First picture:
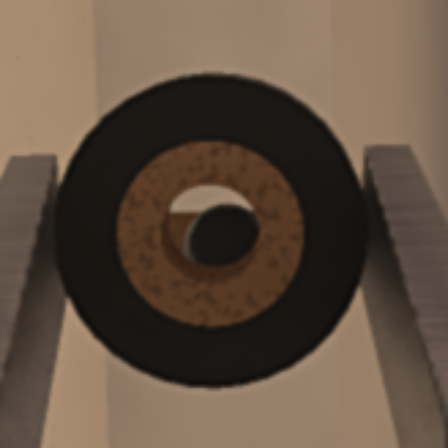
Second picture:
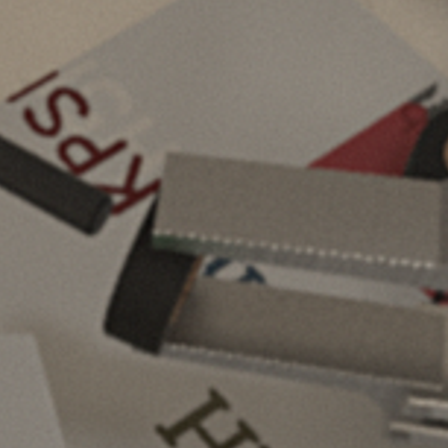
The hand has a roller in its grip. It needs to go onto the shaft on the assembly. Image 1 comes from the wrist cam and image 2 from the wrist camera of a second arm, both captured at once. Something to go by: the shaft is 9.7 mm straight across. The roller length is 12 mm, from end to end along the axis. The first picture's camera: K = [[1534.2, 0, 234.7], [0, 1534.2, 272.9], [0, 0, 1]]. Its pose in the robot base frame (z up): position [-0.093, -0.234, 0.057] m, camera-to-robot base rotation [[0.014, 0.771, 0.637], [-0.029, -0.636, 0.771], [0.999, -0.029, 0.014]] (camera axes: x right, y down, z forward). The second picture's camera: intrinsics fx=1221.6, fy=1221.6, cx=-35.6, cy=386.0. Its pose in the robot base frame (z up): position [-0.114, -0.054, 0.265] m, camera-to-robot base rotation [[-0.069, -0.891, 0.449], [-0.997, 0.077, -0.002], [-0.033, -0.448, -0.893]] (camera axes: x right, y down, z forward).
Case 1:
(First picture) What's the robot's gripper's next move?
Swing the roller's back end 3 degrees right and 9 degrees up in the image, pivoting on its leading end. Move the roller 1.8 mm right and 2.4 mm down in the image. Then guide it straight on.
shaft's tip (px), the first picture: (229, 242)
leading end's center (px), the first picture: (215, 221)
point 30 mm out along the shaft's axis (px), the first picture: (232, 238)
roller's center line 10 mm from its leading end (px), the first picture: (211, 232)
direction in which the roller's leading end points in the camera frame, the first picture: [0.03, -0.16, 0.99]
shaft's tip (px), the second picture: (103, 217)
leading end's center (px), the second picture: (136, 253)
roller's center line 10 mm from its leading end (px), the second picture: (183, 272)
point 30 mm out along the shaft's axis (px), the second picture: (233, 289)
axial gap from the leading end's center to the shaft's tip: 9.6 mm
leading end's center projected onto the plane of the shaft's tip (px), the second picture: (96, 230)
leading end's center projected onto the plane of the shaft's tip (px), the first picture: (215, 223)
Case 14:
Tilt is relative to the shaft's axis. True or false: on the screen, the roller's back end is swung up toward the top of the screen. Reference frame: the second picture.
True
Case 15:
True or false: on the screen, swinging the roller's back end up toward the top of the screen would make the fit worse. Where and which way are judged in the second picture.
True
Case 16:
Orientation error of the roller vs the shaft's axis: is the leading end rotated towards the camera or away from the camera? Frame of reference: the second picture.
towards
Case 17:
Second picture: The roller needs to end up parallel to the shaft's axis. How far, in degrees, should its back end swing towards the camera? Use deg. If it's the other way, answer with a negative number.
+7
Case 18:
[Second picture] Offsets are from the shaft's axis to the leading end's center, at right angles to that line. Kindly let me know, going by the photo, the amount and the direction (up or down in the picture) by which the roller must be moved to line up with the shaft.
Up, 3.0 mm
